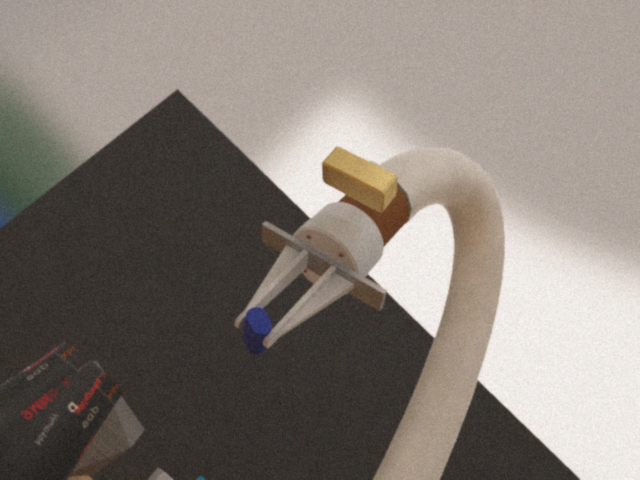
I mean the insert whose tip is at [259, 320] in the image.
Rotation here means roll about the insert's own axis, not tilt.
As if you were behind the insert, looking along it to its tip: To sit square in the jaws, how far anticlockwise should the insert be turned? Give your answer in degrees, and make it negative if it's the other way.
-23.2
